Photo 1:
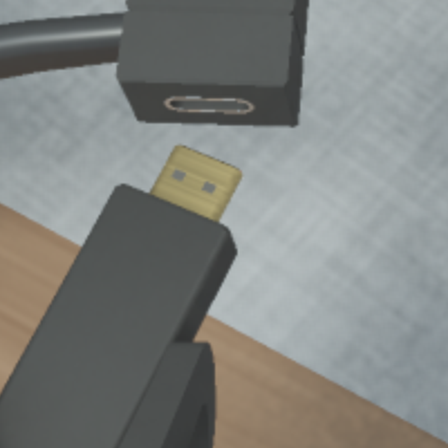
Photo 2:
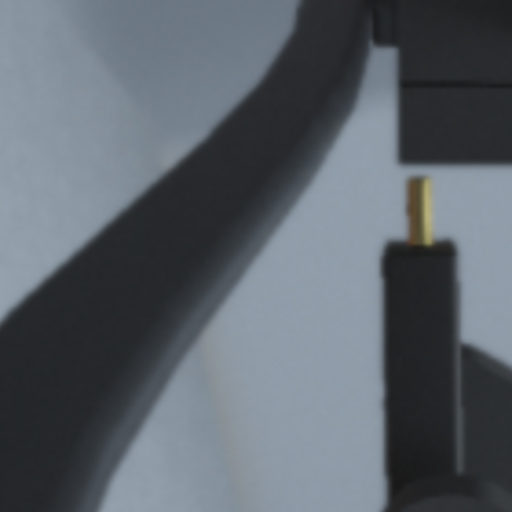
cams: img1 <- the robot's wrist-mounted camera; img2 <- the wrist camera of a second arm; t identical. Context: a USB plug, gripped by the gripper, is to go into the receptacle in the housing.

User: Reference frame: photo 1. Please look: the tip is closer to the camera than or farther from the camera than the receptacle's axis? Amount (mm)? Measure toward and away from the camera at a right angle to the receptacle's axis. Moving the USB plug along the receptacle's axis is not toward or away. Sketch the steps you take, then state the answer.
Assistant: Photo 1: tip at (209, 159), receptacle at (209, 105)
Photo 2: tip at (419, 176), receptacle at (459, 133)
Let g be the gap along the axis, d the offset away from photo 1's camera, and s the offset to the right in photo 1
s ≈ 0.7 mm
In photo 1 it looks 5.8 mm out along the axis: 0.93 g + 0.38 d = 5.8
In photo 2 it looks -4.0 mm across the axis (right is positive): -0.98 d - 0.22 s = -4.0
Solving: g = 4.6 mm, d = 3.9 mm
Answer: farther, 3.9 mm

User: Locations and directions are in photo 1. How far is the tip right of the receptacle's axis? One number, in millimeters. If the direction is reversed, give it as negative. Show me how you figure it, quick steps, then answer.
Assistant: Tip at (209, 159), receptacle at (209, 105)
Gap along the axis ≈ 4.7 mm
Pushed straight in, it lands at (214, 119)
Its miss has a component of 6.3 px right
Scale that way ≈ 9.34 px/mm
Offset = 6.3 / 9.34 = 0.7 mm
Answer: 0.7

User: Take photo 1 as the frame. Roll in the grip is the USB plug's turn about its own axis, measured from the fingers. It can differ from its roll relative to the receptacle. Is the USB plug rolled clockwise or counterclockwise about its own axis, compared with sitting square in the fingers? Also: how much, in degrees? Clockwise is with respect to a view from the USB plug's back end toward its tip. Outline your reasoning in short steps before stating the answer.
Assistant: Across its tip, its midline runs from (176, 145) to (243, 172)
Square in the fingers, that would run from (176, 145) to (243, 172)
So it's rolled about 0°
Answer: 0 degrees
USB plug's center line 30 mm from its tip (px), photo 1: (73, 414)
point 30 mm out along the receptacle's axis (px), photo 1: (178, 383)
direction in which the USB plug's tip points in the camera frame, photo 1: [0.39, -0.83, 0.41]
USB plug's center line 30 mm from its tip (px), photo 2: (423, 462)
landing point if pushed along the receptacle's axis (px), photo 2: (419, 133)
